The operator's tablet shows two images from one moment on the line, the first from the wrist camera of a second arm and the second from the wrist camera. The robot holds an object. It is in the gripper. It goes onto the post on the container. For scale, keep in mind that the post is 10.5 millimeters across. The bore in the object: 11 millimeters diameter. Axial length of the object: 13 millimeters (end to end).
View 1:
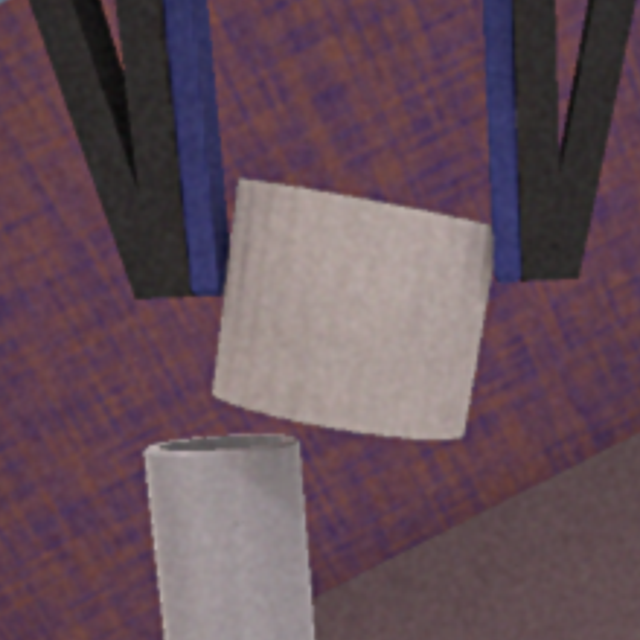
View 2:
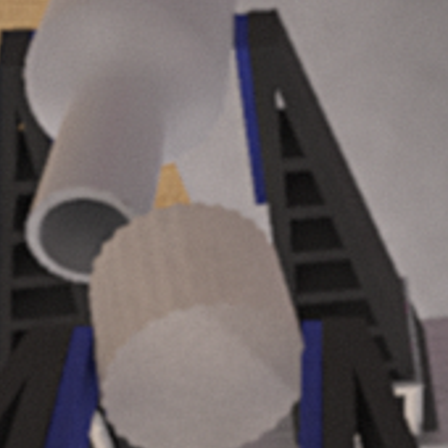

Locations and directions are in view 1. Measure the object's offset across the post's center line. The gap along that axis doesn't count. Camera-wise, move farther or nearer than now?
Farther
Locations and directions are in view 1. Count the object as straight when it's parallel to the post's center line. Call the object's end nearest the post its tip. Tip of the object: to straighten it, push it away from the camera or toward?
Toward
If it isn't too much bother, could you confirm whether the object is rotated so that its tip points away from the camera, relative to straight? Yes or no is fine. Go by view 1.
Yes
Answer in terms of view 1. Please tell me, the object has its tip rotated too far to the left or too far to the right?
Too far to the left.
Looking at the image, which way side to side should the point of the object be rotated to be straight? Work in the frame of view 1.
Right
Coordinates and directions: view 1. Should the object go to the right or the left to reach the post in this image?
The left
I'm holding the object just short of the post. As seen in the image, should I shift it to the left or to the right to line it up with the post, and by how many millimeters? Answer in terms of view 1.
To the left, 8.0 mm
